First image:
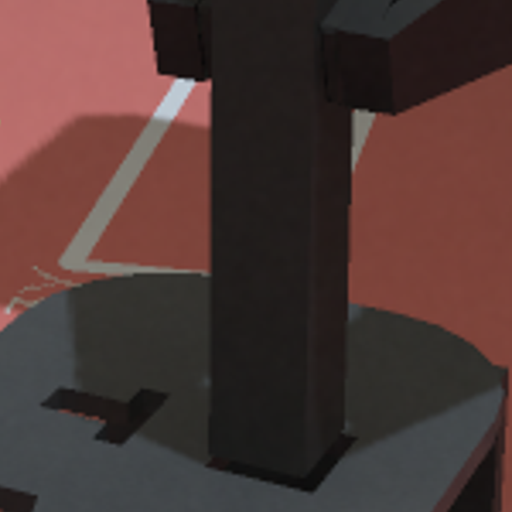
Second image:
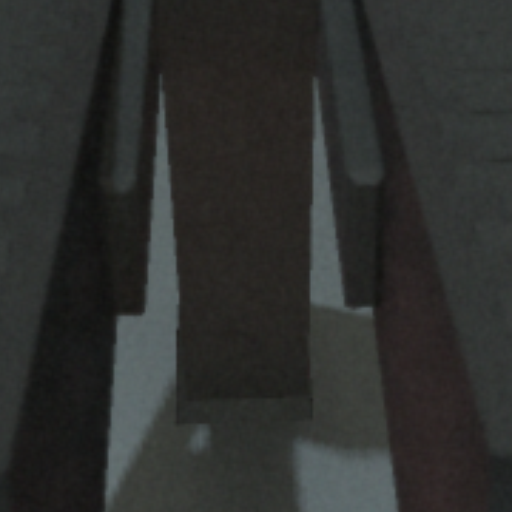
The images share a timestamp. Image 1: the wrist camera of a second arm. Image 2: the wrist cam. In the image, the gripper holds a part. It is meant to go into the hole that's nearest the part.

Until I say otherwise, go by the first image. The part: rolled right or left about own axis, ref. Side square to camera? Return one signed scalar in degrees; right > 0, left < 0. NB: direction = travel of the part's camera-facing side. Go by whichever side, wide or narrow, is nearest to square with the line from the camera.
-23
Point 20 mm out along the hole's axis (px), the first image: (285, 271)
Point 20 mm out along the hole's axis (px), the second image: (238, 217)
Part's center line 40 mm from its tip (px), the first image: (283, 66)
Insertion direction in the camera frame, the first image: [-0.02, 0.94, 0.35]
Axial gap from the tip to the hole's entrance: 1.4 mm
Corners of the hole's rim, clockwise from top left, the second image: (177, 304), (305, 299), (313, 419), (175, 424)
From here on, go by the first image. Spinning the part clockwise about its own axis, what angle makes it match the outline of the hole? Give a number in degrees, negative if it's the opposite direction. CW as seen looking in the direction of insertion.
0
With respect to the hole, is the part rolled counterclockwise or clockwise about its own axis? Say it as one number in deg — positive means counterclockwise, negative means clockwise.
0
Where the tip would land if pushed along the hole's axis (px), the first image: (277, 454)
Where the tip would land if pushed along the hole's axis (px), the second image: (246, 353)
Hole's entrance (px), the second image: (243, 359)
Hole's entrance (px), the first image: (282, 452)
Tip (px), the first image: (277, 441)
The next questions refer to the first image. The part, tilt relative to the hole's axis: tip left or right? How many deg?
0°
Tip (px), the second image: (245, 344)
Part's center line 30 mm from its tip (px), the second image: (239, 114)
